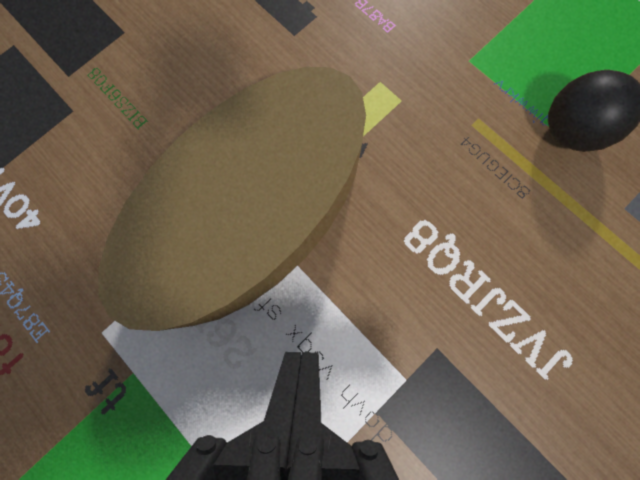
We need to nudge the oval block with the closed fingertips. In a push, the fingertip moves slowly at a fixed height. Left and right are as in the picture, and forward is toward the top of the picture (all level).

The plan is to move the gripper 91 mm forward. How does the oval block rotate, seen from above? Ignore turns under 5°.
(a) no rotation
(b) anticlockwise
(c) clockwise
b

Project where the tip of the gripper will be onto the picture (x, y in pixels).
[304, 143]

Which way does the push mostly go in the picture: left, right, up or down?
up

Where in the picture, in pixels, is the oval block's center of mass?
[246, 202]

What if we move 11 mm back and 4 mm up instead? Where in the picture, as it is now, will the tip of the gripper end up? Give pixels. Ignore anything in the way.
[300, 404]
